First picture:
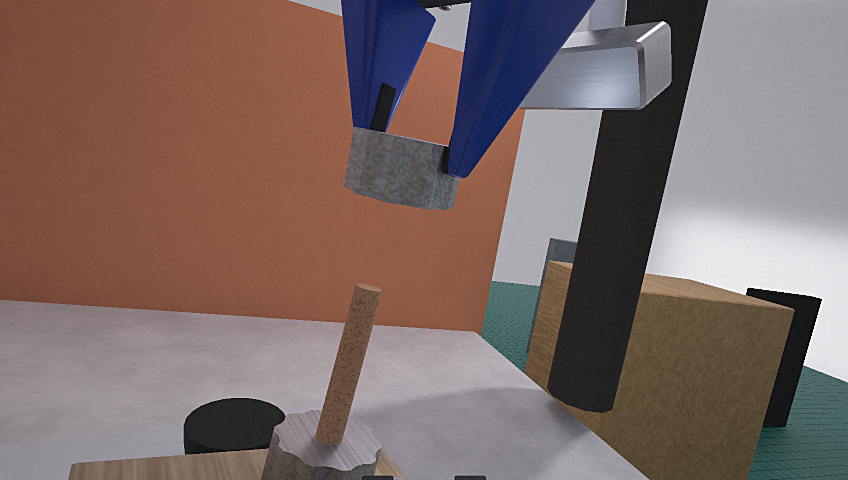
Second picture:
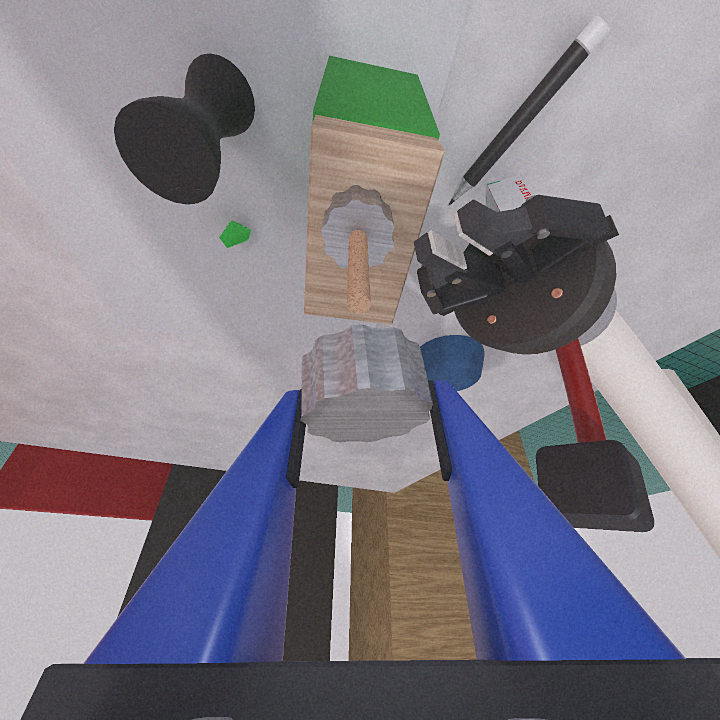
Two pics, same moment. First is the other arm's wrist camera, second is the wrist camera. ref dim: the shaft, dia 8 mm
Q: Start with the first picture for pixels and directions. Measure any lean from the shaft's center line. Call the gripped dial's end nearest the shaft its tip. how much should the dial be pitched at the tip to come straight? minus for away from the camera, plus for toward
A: +9°

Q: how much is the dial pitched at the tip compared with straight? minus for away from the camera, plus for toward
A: -9°

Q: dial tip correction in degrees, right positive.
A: -4
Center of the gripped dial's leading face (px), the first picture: [399, 196]
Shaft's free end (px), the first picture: [369, 287]
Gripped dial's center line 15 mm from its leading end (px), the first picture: [409, 144]
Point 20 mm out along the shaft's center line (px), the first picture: [386, 221]
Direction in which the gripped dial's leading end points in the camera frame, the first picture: [-0.20, 0.96, 0.22]
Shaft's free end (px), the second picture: [358, 304]
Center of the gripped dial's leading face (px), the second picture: [361, 362]
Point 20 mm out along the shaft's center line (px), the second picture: [358, 346]
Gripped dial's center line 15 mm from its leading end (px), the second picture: [367, 413]
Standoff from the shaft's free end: 27.8 mm
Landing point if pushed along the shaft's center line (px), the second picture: [360, 300]
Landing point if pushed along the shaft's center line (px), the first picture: [374, 288]

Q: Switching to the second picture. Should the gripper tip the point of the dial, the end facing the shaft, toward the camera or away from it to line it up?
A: Away from it

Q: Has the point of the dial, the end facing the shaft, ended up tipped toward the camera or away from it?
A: Toward the camera
